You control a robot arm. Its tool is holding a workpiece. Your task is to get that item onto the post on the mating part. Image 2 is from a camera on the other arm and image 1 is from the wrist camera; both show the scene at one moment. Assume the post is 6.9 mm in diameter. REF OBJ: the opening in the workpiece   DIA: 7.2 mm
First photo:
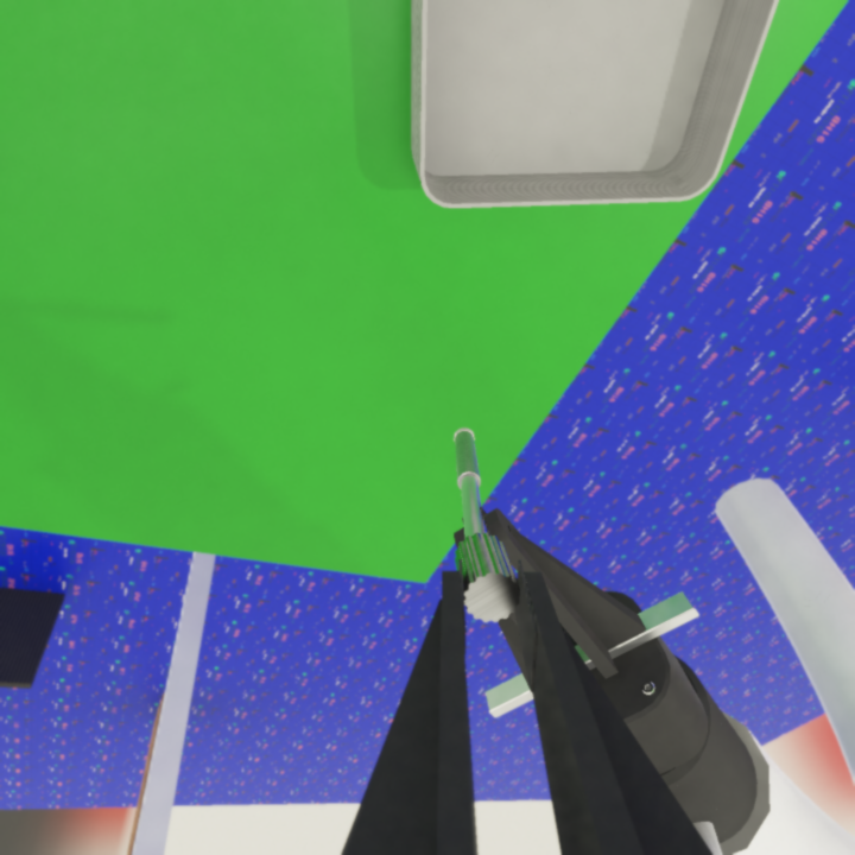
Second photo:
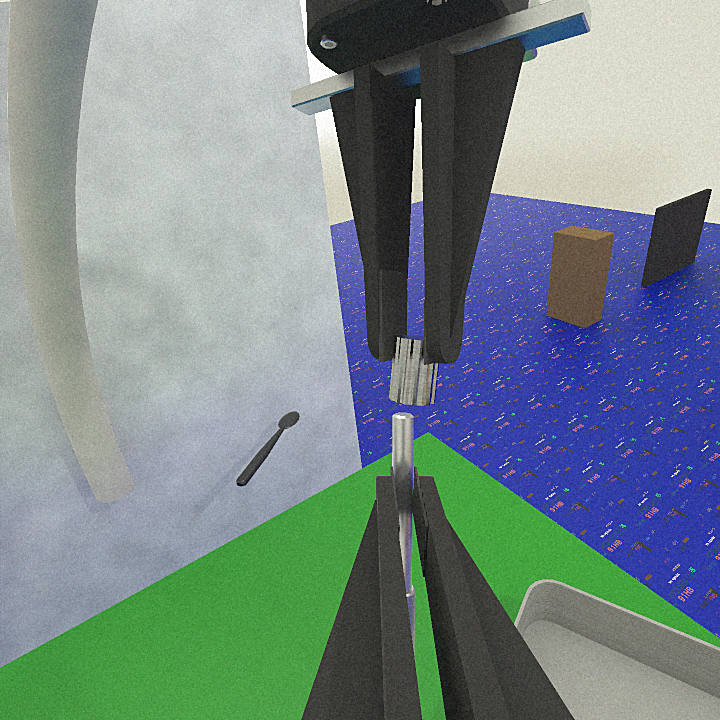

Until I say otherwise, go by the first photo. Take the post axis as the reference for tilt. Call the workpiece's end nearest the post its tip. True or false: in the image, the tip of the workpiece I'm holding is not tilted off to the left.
False
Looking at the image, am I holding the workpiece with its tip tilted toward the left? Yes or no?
Yes
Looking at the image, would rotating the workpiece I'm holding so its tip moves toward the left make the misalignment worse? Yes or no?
Yes
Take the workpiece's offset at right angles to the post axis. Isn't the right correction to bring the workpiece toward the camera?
No
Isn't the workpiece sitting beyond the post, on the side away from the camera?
No
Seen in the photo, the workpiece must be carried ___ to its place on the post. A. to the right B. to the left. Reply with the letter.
B
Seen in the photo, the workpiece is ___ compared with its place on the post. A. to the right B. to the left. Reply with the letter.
A
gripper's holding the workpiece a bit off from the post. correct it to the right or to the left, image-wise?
to the left
